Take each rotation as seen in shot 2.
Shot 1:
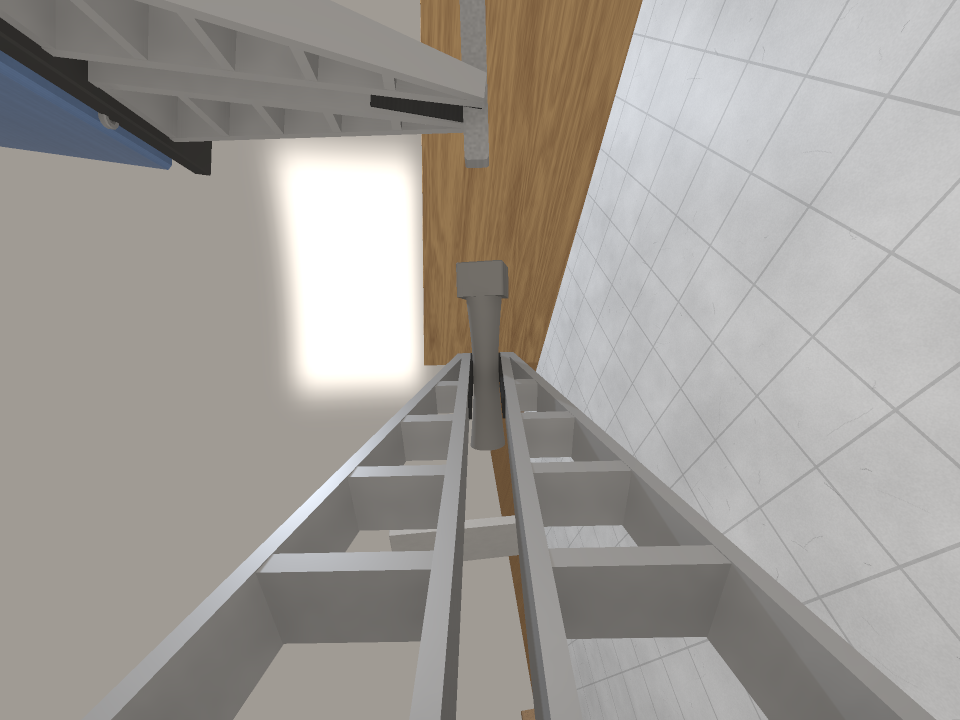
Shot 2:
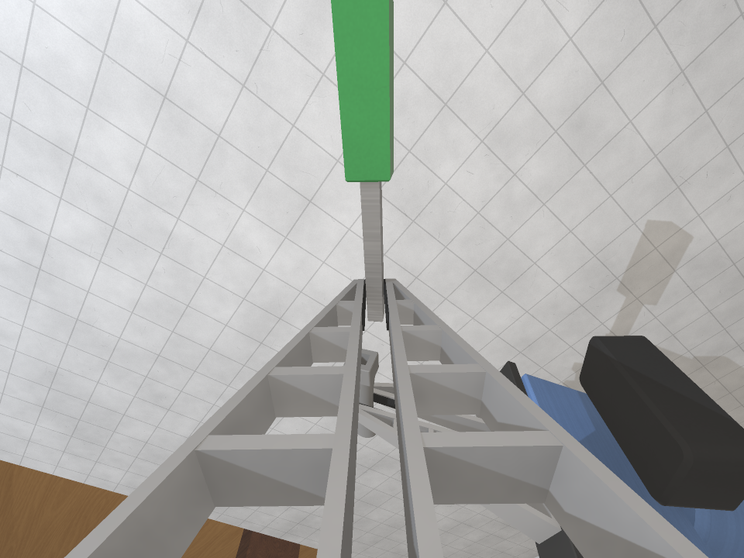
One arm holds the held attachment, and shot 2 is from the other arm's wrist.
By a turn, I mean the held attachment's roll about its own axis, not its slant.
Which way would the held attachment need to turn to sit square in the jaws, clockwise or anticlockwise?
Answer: Anticlockwise
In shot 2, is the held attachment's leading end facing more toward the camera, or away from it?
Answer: Toward
